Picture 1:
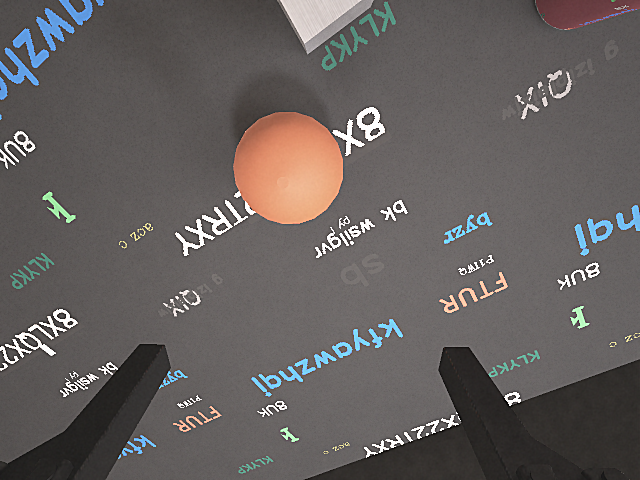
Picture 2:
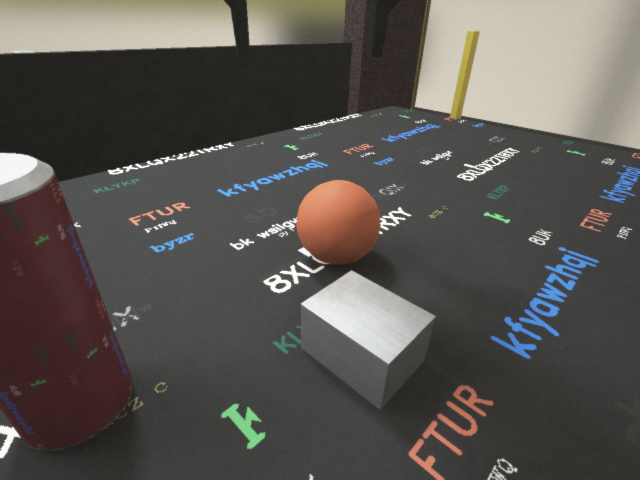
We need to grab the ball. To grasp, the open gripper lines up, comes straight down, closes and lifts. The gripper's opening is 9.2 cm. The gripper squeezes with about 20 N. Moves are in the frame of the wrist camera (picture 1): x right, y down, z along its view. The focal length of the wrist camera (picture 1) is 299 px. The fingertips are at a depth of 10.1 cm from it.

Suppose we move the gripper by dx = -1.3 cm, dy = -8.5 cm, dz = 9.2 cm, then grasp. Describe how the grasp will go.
It's held firmly, and lifts cleanly.

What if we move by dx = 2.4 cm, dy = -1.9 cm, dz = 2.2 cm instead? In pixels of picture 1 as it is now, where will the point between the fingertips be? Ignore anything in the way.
[364, 291]
